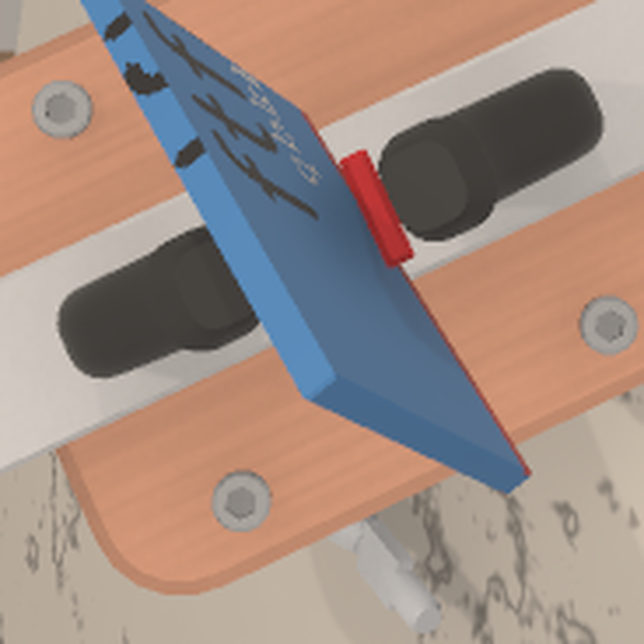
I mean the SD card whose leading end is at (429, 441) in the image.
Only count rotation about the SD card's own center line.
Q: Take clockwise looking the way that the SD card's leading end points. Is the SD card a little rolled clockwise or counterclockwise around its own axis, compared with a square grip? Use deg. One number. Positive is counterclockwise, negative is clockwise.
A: -17
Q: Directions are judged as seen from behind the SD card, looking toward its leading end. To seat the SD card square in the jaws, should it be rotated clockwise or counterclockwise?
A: counterclockwise
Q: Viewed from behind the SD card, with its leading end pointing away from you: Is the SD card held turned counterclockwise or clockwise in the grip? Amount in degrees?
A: 17° clockwise
